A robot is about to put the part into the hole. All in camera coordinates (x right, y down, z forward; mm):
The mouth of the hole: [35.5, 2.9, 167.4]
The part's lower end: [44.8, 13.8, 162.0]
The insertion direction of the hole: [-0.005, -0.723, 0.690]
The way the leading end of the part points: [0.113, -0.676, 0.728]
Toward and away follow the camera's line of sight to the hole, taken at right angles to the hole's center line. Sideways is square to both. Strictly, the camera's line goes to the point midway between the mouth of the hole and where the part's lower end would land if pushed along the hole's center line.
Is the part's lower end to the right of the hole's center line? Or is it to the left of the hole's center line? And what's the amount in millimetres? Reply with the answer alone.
right, 7.7 mm

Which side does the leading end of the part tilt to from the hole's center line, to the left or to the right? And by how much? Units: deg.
right, 5°

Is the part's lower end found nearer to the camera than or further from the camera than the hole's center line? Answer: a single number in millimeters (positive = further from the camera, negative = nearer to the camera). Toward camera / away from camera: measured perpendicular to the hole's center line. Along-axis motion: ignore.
+6.3

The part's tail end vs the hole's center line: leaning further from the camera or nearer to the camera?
nearer
